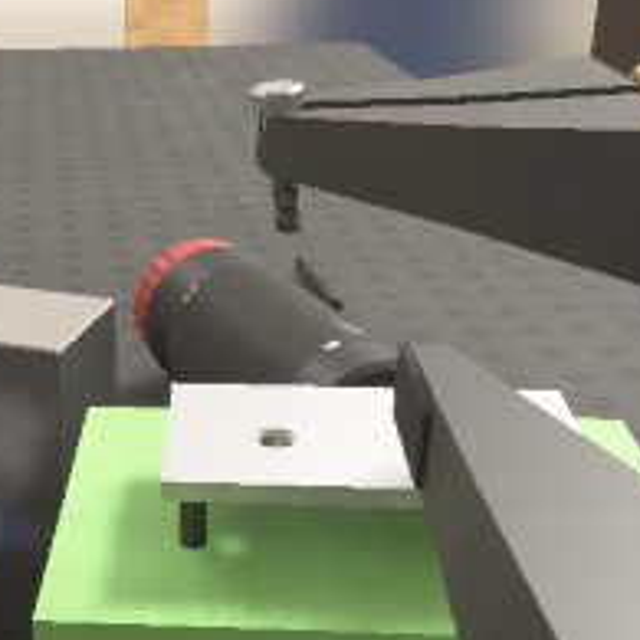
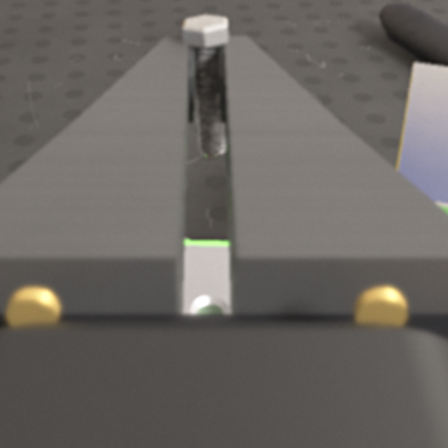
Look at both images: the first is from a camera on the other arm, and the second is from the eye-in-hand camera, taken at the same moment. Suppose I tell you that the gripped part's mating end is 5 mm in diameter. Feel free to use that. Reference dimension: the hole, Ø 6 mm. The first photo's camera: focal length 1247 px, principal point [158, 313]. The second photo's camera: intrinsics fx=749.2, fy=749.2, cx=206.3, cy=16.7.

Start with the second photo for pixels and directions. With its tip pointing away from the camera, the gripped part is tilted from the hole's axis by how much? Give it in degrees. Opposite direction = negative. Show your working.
If it were straight, the gripped part would be seen about 57° from end-on
It's seen about 63° from end-on
Its tail end leans 63 - 57 = 6° away from the camera, so its tip points toward the camera
Final answer: -6
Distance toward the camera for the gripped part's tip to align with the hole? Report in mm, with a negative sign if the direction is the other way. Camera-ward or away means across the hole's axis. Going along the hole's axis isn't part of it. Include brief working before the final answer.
The second photo: tip at [211, 150], hole at [209, 310]
The first photo: tip at [287, 229], hole at [275, 437]
Let g be the gap along the axis, d the offset away from the second photo's camera, and s the offset to the right in the second photo
s ≈ 0.3 mm
In the second photo it looks 27.8 mm out along the axis: 0.71 g + 0.7 d = 27.8
In the first photo it looks 0.8 mm across the axis (right is positive): -1.0 d - 0.07 s = 0.8
Solving: g = 40.0 mm, d = -0.8 mm
Final answer: -0.8
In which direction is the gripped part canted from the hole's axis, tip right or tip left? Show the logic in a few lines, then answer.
Tip at [211, 150]
20 mm back along its center line: [206, 49]
If it were straight, that would be at [212, 53]
The difference has a component of 5.8 px left
At about 5.64 px/mm, that's 5.8 / 5.64 = 1.0 mm
Its tail end leans asin(1.0 / 20) = 3° that way, so its tip points right
Final answer: right
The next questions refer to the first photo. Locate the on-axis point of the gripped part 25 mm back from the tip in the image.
[276, 87]
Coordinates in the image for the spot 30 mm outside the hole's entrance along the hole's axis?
[281, 284]
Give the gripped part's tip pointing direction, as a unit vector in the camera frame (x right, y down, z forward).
[0.11, 0.90, 0.41]
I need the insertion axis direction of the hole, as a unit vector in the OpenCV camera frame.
[0.00, 0.93, 0.37]
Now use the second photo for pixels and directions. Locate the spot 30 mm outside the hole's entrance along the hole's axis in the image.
[210, 191]
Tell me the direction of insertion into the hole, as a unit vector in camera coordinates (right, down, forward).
[0.00, 0.92, 0.40]
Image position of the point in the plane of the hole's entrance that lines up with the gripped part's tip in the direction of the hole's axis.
[211, 313]
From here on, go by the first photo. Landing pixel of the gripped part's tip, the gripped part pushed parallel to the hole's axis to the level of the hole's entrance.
[279, 437]
